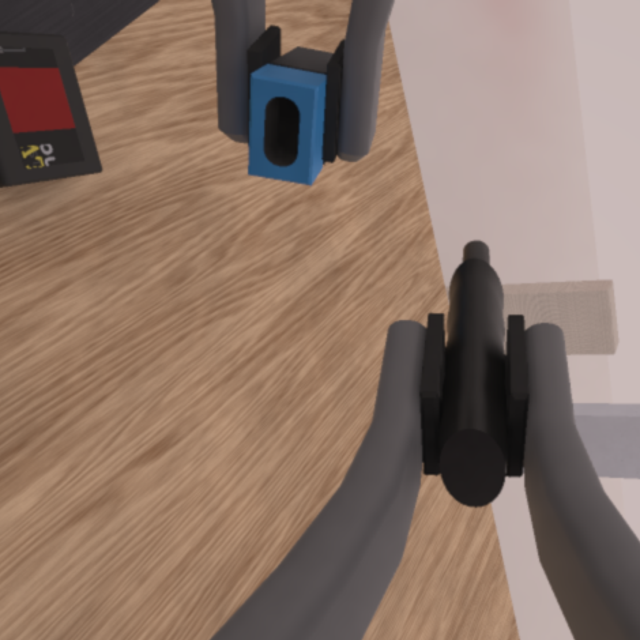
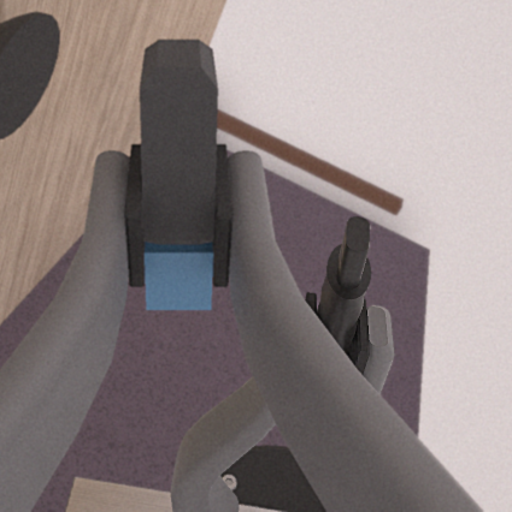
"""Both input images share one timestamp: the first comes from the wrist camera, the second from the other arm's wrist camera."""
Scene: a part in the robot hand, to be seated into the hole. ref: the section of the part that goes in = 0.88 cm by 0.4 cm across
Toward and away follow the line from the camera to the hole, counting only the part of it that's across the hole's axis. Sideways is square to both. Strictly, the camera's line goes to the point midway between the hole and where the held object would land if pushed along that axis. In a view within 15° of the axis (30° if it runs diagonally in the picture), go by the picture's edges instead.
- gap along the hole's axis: 1.3 mm
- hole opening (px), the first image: [281, 132]
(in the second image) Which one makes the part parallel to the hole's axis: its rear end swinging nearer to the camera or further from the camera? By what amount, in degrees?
nearer, 10°
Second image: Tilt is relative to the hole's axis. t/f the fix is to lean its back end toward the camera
true
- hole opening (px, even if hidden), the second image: [178, 280]
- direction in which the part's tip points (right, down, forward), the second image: [0.00, -0.75, -0.66]
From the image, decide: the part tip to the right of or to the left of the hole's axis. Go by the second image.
right
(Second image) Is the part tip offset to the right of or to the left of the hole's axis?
right
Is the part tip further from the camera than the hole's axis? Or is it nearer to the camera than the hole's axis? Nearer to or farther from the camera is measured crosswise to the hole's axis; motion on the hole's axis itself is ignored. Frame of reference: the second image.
further
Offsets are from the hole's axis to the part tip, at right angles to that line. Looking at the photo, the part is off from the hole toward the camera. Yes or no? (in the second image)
No
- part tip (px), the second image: [358, 233]
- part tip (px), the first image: [477, 264]
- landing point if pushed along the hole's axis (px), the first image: [477, 261]
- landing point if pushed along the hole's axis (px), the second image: [359, 227]
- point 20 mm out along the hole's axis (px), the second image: [178, 375]
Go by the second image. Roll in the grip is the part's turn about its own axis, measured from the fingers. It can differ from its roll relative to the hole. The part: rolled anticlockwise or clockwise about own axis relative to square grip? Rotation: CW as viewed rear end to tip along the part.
anticlockwise
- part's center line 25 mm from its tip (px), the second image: [335, 323]
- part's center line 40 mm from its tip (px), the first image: [473, 458]
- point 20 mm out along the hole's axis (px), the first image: [245, 169]
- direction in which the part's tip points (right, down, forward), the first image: [0.01, -0.64, 0.77]
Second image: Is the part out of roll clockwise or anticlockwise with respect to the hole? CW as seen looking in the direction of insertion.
anticlockwise
